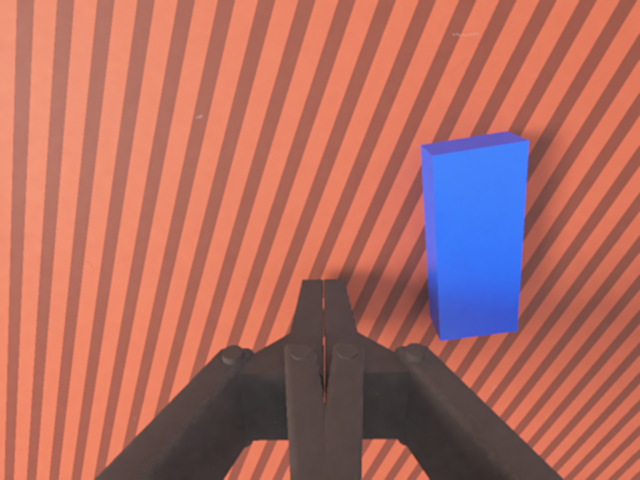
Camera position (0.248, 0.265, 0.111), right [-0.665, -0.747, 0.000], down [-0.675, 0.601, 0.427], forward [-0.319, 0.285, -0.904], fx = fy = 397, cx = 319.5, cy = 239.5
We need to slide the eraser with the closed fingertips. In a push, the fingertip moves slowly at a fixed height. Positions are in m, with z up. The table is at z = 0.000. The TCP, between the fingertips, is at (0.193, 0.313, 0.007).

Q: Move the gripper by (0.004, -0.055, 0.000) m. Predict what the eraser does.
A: It slides, and turns clockwise by about 20° (seen from above).

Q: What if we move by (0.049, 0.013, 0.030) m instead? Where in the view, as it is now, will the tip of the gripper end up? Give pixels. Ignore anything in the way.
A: (130, 279)
